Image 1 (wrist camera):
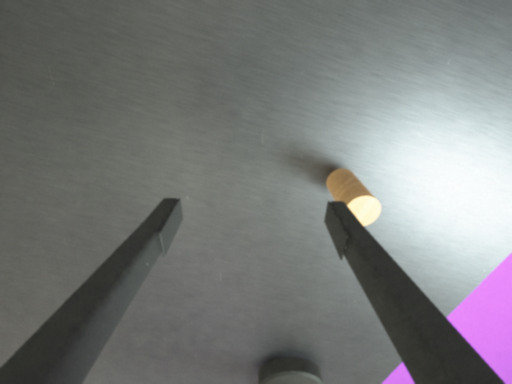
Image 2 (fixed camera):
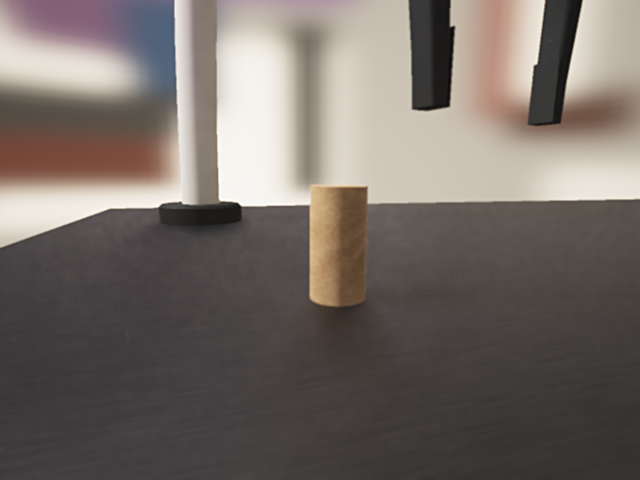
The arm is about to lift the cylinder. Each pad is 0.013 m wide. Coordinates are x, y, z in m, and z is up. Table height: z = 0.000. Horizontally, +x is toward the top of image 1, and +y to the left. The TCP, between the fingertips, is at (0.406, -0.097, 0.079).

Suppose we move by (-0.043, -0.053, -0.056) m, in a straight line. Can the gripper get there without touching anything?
No.

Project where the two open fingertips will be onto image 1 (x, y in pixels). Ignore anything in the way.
(273, 218) and (367, 220)

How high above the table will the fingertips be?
0.023 m

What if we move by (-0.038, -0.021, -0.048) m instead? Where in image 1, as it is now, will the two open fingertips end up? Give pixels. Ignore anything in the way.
(232, 218) and (331, 220)

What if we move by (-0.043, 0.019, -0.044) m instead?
(180, 226) and (279, 228)
